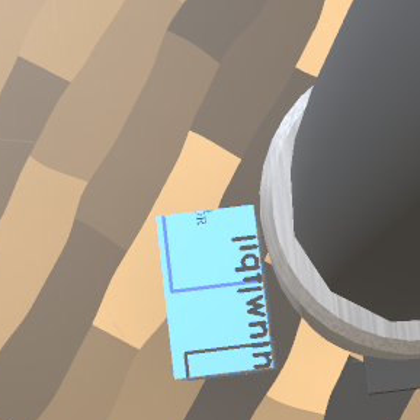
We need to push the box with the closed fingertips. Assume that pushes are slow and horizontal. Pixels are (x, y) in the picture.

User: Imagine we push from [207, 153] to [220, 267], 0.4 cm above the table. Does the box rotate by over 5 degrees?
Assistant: No.
